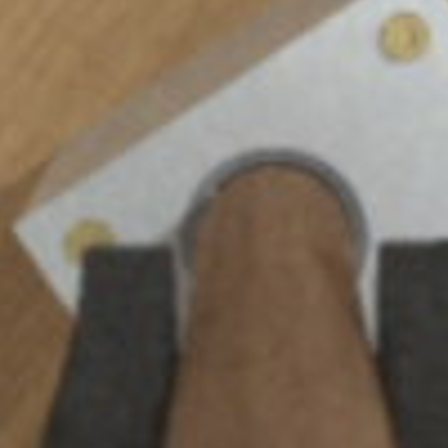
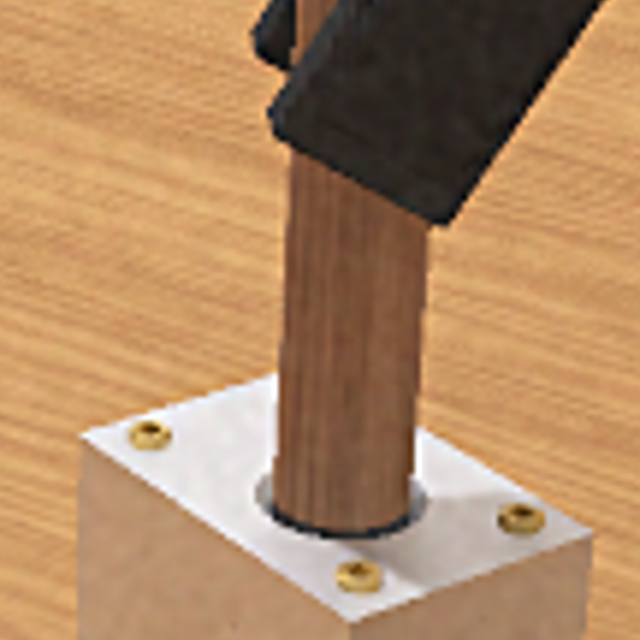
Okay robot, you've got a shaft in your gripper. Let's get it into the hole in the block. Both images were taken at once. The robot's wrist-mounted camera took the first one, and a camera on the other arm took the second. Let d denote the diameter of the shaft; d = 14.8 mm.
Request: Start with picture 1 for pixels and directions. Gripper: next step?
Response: It's lined up and straight, so slide it straight in.
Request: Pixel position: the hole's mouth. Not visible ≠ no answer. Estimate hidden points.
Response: (274, 240)
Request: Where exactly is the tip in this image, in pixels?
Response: (273, 241)
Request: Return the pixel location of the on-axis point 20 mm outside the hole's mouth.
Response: (275, 290)
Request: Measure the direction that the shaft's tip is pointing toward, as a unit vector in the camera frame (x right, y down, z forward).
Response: [-0.01, -0.09, 1.00]
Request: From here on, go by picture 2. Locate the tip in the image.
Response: (341, 496)
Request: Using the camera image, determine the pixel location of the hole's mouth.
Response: (341, 497)
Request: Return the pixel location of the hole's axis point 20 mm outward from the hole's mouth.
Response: (351, 328)
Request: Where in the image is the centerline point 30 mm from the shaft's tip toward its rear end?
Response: (357, 238)
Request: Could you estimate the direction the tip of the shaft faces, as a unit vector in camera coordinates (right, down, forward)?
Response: [-0.03, 0.90, 0.44]
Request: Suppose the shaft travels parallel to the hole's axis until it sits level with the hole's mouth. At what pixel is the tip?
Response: (341, 497)
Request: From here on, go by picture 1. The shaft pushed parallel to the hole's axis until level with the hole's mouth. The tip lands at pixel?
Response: (273, 240)
